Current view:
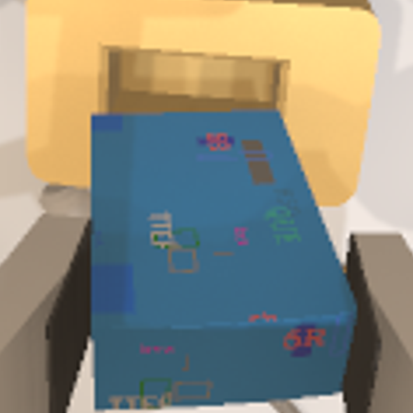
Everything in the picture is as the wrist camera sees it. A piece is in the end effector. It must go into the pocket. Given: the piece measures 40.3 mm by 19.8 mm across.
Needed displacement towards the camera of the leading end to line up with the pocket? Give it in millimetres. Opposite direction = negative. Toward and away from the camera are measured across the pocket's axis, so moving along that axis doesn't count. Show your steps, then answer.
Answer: Leading end at (184, 150), pocket at (191, 100)
Gap along the axis ≈ 24.6 mm
Pushed straight in, it lands at (191, 103)
Its miss has a component of 2.5 px farther from the camera
Scale that way ≈ 3.66 px/mm
Offset = 2.5 / 3.66 = 0.7 mm
Final answer: 0.7
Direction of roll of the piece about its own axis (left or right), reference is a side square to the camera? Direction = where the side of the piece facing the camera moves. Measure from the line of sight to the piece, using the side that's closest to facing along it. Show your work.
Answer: Across its leading end, its midline runs from (91, 152) to (275, 147)
Square to the camera, that would run from (93, 166) to (275, 133)
So it's rolled about 10° right
Final answer: Right
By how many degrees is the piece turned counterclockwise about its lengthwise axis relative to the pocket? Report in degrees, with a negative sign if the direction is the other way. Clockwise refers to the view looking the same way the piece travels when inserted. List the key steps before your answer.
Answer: Across its leading end, its midline runs from (91, 152) to (275, 147)
Matched to the pocket, that would run from (91, 150) to (274, 149)
So it's rolled about 2° counterclockwise
Final answer: 2
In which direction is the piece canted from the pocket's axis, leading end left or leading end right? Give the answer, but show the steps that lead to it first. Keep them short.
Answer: Leading end at (184, 150)
50 mm back along its center line: (213, 309)
If it were straight, that would be at (162, 291)
The difference has a component of 53.8 px right
At about 6.04 px/mm, that's 53.8 / 6.04 = 8.9 mm
Its tail end leans asin(8.9 / 50) = 10° that way, so its leading end points left
Final answer: Left
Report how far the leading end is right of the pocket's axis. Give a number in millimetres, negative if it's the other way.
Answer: 0.1
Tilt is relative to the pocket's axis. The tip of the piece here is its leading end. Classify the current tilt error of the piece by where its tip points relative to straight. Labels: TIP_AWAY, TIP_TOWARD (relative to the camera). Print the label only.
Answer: TIP_TOWARD
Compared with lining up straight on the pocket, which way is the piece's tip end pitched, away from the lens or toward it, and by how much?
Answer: Toward the lens, 3°
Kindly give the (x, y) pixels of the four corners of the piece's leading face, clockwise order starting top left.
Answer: (90, 113), (278, 109), (271, 183), (92, 188)
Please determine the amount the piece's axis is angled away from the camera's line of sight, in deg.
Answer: 34
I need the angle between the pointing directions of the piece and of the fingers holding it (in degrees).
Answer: 15
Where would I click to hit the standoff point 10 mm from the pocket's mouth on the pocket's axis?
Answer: (188, 118)
